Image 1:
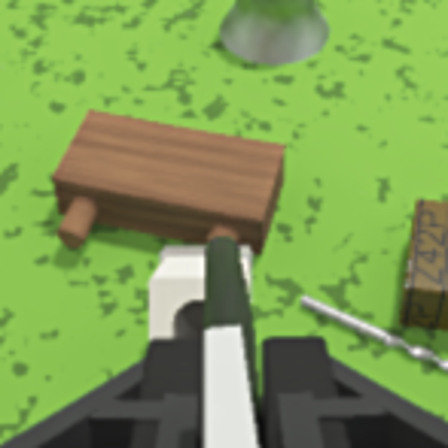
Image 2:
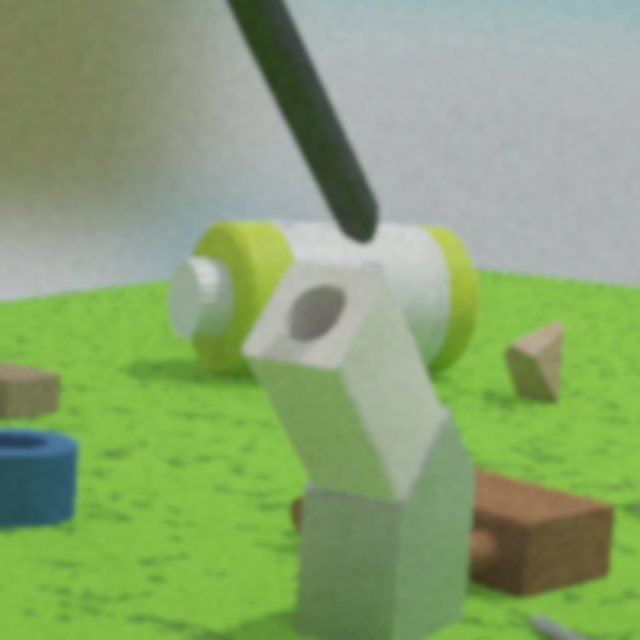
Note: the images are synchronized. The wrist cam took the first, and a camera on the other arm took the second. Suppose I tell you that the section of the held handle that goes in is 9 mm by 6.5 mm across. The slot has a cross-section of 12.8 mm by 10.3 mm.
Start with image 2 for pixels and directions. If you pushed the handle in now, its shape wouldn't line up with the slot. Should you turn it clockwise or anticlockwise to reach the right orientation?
Turn it clockwise.
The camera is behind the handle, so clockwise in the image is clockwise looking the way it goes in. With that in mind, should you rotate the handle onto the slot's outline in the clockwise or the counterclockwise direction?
Rotate it in the clockwise direction.
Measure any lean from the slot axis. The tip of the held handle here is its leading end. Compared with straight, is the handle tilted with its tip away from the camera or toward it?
It's tilted with its tip away from the camera.
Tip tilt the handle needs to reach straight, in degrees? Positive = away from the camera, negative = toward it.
-5°
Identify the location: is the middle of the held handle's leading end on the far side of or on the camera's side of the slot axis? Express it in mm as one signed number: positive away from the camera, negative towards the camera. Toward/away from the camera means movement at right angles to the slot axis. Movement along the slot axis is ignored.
8.4
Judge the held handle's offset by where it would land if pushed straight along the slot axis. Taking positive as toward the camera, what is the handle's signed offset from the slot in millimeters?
-8.4 mm
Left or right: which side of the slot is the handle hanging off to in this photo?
right
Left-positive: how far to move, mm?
13.4 mm
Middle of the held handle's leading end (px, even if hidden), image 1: (222, 255)
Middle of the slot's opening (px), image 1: (200, 332)
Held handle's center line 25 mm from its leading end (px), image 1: (225, 286)
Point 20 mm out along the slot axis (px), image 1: (195, 352)
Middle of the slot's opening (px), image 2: (314, 312)
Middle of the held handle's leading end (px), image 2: (366, 232)
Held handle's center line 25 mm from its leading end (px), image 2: (319, 135)
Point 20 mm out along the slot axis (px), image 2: (276, 230)
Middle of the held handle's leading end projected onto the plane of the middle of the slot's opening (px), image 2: (373, 250)
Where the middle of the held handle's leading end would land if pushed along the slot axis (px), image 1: (223, 253)
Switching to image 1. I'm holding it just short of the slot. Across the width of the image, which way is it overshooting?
To the right.
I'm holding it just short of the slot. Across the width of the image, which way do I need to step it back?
To the left.
